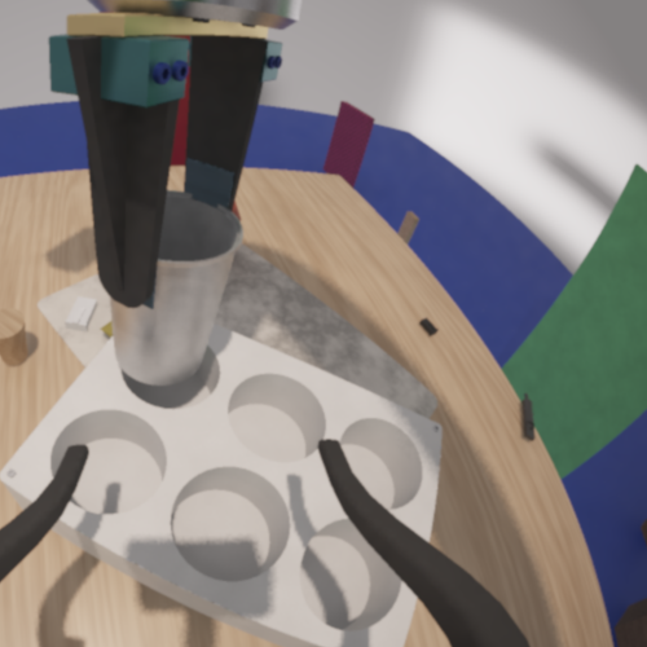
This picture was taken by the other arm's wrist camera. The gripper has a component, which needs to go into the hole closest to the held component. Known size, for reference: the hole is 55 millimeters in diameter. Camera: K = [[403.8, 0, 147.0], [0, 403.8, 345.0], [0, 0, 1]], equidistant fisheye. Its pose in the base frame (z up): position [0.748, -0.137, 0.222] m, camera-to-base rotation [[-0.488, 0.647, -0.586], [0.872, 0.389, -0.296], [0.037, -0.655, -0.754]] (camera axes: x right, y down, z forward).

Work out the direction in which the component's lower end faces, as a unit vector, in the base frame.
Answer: [0.02, 0.00, -1.00]
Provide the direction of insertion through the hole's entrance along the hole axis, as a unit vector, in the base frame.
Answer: [0.00, 0.00, -1.00]
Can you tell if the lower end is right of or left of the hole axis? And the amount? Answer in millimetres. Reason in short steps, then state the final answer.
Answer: Lower end at (158, 349), hole at (170, 366)
Gap along the axis ≈ 7.5 mm
Pushed straight in, it lands at (158, 358)
Its miss has a component of 13.5 px left
Scale that way ≈ 1.82 px/mm
Offset = 13.5 / 1.82 = 7.4 mm
Answer: left, 7.4 mm
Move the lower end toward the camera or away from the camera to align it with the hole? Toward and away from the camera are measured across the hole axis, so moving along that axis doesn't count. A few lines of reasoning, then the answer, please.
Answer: Lower end at (158, 349), hole at (170, 366)
Gap along the axis ≈ 7.5 mm
Pushed straight in, it lands at (158, 358)
Its miss has a component of 6.5 px away from the camera
Scale that way ≈ 1.42 px/mm
Offset = 6.5 / 1.42 = 4.6 mm
Answer: toward
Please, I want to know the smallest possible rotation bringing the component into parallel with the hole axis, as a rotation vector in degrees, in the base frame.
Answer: [0, 1, 0]
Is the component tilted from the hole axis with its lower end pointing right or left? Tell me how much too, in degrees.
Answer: left, 1°
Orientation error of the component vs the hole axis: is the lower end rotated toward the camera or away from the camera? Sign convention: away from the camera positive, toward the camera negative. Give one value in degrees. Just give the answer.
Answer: -1
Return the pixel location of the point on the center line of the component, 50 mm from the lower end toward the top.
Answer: (166, 276)
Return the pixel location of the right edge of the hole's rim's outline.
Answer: (220, 371)
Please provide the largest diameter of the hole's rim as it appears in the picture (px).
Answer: 100 px
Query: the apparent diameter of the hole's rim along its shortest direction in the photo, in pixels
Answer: 79 px
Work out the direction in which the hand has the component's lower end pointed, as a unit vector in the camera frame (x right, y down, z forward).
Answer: [-0.05, 0.67, 0.74]
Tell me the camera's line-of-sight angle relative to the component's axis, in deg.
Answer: 42°
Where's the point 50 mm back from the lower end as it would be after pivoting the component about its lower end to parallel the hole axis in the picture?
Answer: (165, 277)
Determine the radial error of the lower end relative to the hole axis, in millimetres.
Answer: 8.7 mm
